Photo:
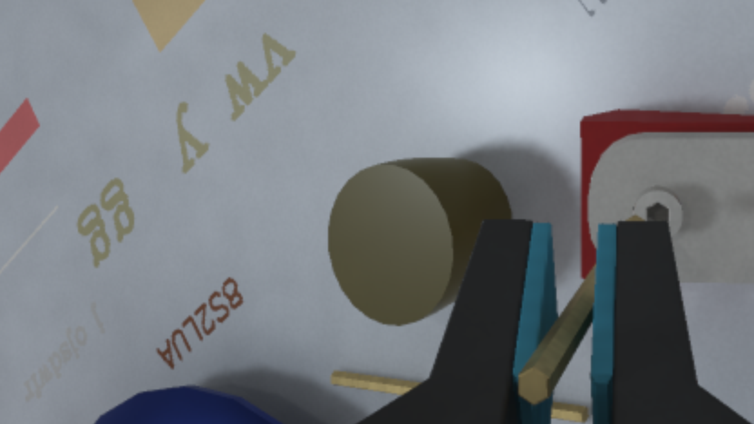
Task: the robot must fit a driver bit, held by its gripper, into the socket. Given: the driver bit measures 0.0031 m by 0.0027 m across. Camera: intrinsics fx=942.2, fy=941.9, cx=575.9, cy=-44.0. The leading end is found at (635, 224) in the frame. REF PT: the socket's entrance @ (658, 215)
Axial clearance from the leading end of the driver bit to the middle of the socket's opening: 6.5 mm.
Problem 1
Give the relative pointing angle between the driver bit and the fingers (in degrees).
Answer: 32
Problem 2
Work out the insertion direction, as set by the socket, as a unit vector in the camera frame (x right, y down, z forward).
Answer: [0.07, 0.06, 1.00]
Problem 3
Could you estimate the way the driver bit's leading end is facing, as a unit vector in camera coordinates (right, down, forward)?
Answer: [0.20, 0.06, 0.98]
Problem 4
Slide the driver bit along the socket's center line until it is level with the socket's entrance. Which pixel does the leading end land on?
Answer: (636, 215)
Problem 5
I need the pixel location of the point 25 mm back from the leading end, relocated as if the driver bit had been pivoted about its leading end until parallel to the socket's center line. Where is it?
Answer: (634, 270)
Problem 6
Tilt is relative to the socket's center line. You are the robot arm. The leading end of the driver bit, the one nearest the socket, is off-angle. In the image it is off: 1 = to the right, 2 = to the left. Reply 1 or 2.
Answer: 1
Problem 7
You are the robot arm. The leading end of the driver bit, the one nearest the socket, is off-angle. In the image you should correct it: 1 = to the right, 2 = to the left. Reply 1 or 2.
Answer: 2
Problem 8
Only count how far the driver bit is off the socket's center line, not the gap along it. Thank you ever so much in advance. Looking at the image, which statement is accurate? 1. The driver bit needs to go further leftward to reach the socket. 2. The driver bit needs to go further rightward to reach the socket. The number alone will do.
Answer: 2
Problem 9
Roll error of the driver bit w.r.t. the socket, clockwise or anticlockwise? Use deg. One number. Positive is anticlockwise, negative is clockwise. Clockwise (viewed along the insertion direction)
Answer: 0
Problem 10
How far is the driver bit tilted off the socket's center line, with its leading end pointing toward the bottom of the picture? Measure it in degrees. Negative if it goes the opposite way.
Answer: 0
